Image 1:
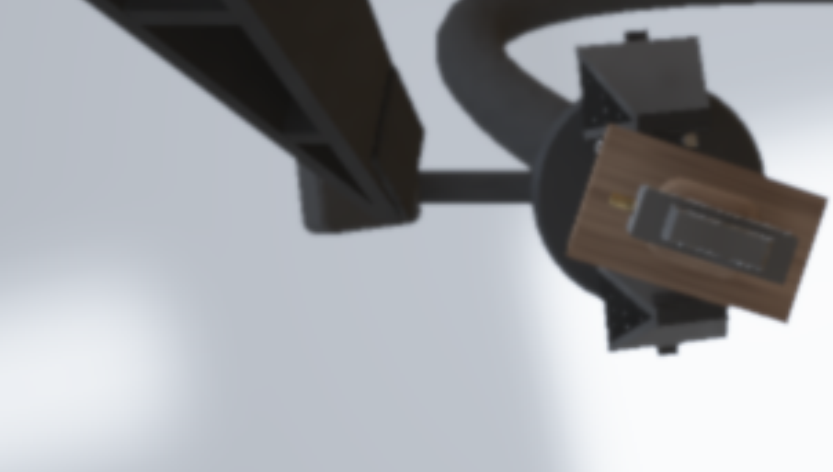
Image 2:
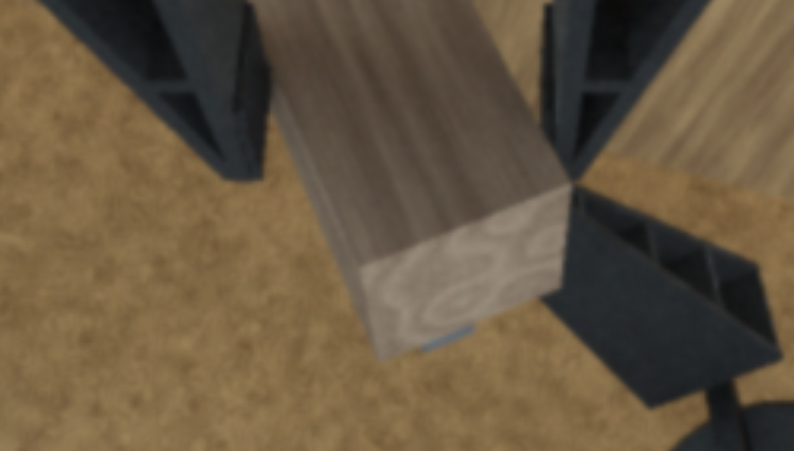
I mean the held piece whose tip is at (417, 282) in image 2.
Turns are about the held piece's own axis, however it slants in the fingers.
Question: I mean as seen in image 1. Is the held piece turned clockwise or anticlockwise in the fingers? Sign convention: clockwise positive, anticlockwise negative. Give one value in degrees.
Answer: 24
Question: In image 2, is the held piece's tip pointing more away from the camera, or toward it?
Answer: away
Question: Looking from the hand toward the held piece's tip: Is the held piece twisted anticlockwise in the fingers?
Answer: yes
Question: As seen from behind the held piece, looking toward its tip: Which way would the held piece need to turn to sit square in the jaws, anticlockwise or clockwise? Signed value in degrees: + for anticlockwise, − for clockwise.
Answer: -24
